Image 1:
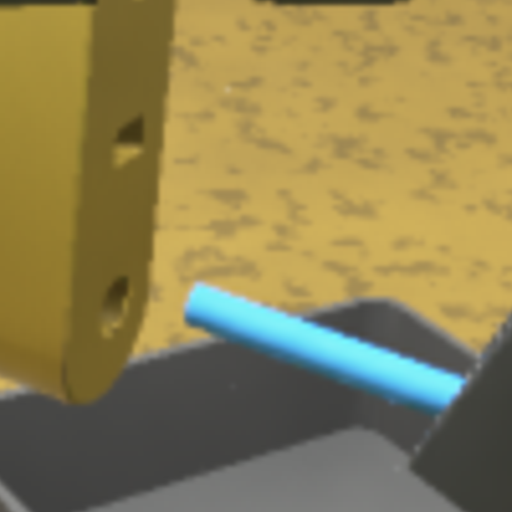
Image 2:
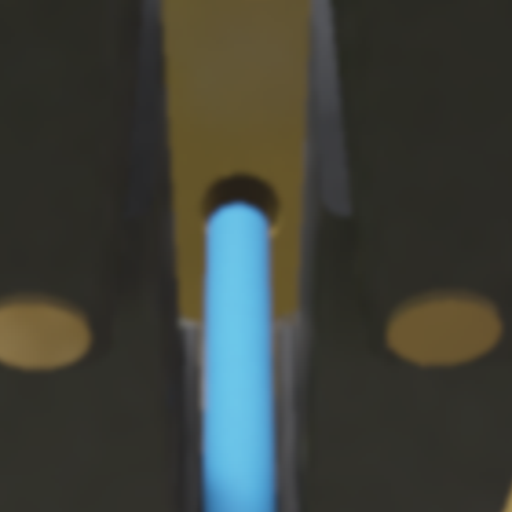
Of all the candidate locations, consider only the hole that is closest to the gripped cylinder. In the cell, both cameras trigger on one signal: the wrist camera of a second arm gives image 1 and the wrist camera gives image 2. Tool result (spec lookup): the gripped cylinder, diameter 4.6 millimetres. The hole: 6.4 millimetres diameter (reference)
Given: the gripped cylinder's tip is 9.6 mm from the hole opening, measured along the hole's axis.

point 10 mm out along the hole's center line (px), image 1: (194, 331)
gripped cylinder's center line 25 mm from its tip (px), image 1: (406, 383)
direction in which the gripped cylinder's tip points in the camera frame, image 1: [-0.89, -0.27, 0.37]
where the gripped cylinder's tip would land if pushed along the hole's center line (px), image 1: (117, 279)
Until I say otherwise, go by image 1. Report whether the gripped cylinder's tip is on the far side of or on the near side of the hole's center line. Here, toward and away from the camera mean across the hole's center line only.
near side
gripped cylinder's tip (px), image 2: (238, 233)
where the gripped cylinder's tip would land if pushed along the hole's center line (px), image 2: (241, 174)
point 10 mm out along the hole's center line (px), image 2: (237, 272)
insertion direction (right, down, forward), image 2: [0.04, -0.68, 0.73]
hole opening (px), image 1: (115, 305)
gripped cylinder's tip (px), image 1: (193, 304)
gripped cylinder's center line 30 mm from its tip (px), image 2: (239, 481)
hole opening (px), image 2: (240, 210)
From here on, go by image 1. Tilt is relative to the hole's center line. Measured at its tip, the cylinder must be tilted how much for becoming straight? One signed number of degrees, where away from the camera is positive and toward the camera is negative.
+3°
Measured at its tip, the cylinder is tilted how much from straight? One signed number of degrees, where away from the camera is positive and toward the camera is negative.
-3°
